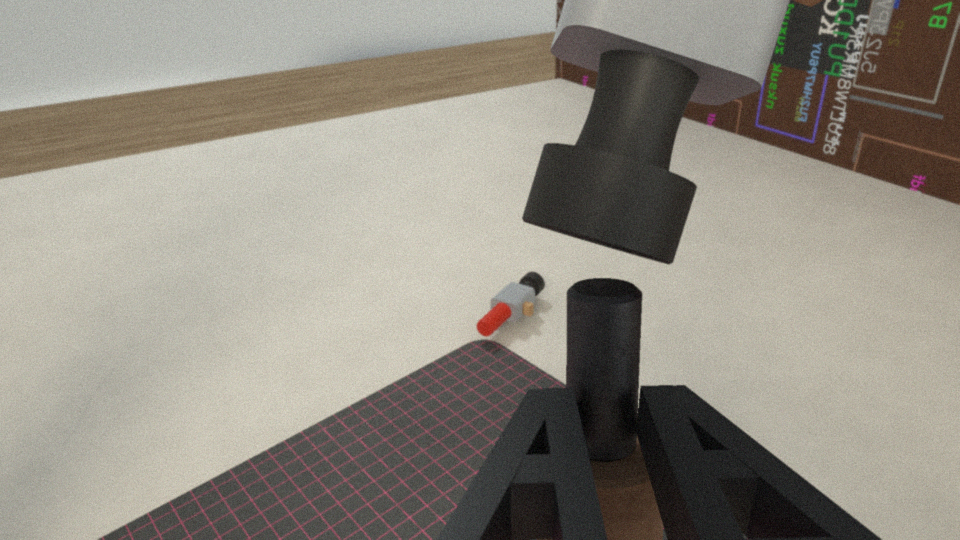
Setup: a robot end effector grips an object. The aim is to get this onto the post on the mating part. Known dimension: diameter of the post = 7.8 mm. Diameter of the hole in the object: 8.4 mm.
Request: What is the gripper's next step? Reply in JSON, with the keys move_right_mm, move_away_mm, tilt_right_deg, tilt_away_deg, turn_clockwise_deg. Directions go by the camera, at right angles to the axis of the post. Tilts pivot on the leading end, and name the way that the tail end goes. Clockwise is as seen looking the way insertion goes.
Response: {"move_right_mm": 1.0, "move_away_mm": -1.0, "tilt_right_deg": -16, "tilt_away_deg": -15, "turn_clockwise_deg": 0}

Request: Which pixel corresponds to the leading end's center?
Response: (595, 243)

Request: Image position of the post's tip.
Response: (604, 287)

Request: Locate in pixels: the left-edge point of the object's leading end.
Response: (521, 221)

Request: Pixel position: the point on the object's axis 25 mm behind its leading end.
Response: (668, 6)

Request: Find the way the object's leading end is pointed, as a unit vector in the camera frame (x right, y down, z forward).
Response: [-0.28, 0.96, 0.08]

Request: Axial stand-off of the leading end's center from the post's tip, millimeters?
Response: 4.5 mm

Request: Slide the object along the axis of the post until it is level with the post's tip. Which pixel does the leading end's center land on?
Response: (594, 284)

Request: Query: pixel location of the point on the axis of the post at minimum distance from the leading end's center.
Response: (605, 245)
